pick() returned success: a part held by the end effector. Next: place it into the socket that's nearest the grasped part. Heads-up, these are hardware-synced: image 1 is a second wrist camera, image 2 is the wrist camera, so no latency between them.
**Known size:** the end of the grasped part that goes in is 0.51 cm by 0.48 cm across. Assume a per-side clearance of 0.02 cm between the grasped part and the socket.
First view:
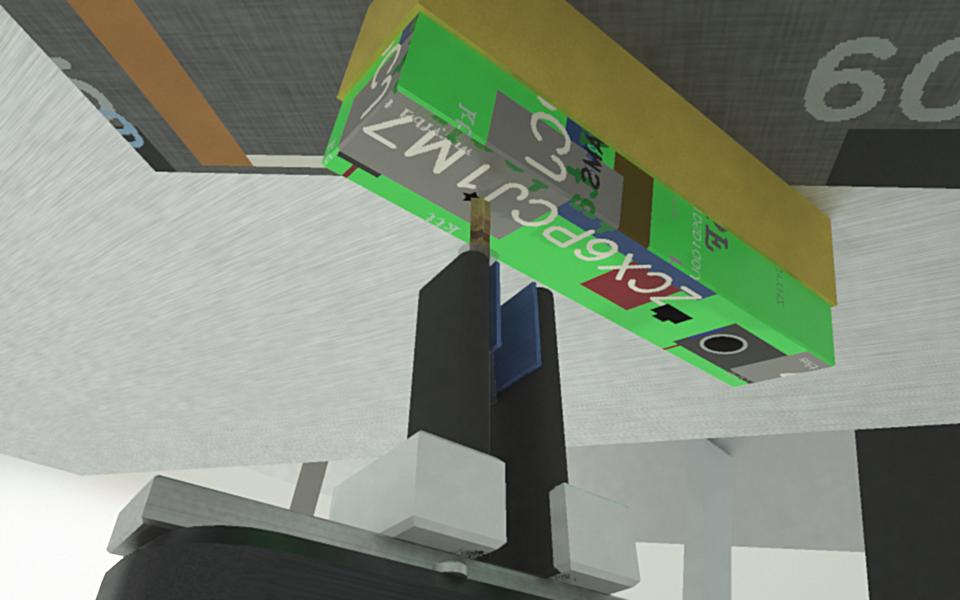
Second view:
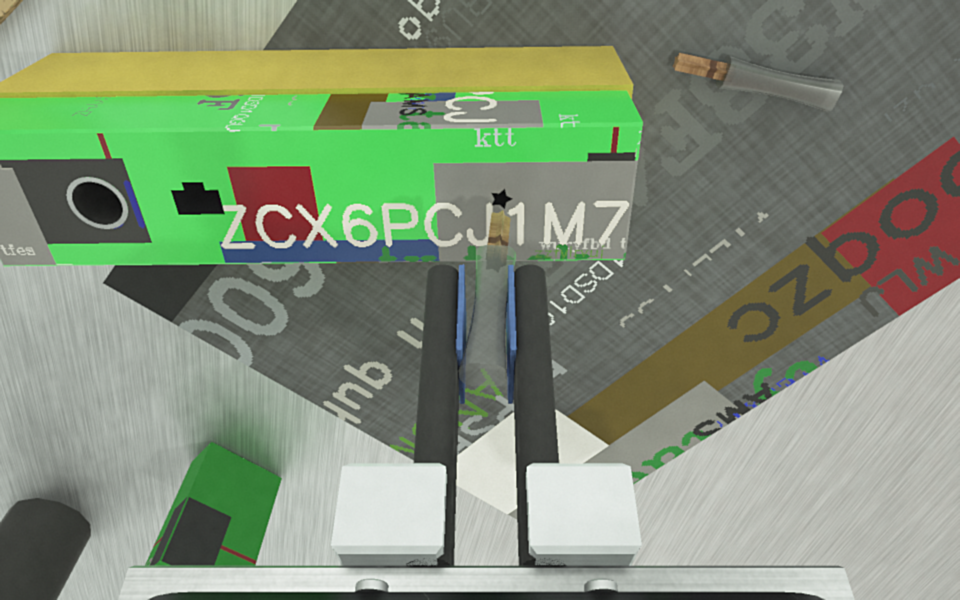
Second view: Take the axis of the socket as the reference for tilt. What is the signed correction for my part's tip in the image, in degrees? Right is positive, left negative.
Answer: -5°

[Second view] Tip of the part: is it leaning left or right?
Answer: Right.

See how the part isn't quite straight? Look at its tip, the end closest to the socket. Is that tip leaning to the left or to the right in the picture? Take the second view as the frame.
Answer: Right

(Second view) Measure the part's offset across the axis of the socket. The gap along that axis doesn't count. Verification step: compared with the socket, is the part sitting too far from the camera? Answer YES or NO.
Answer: YES

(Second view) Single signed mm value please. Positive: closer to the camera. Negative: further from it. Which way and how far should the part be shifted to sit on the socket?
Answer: 3.7

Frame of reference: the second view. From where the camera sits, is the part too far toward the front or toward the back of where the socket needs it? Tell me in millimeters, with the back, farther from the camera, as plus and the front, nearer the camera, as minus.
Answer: +3.7 mm

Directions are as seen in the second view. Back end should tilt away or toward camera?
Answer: toward
